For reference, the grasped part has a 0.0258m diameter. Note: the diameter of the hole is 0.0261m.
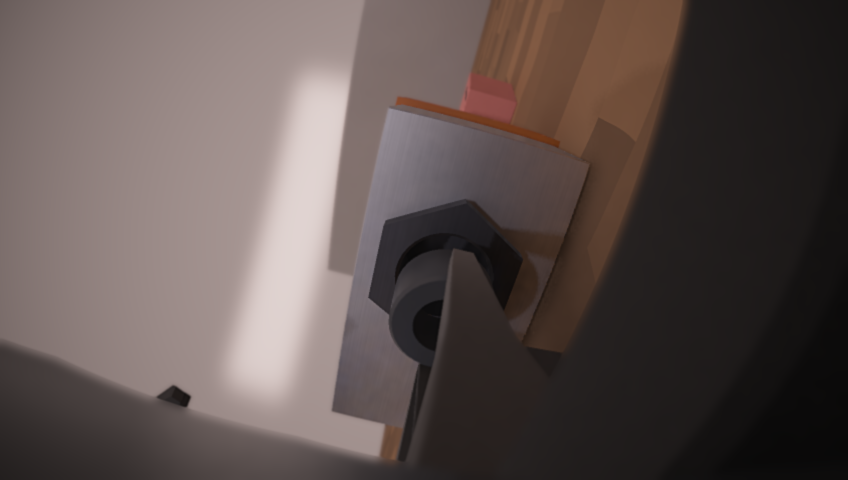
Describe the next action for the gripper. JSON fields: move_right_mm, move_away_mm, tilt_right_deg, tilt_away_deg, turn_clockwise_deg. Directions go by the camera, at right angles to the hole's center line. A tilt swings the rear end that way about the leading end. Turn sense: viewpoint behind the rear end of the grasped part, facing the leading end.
{"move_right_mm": 0.1, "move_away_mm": 0.0, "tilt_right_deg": 0, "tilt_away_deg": 0, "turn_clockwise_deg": 0}
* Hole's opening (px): (444, 279)
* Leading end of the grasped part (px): (443, 294)
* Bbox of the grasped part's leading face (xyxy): [395, 249, 492, 334]
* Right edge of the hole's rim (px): (489, 278)
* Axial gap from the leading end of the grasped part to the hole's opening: 8.9 mm
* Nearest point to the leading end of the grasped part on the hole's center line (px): (444, 294)
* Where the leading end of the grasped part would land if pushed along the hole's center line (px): (443, 279)
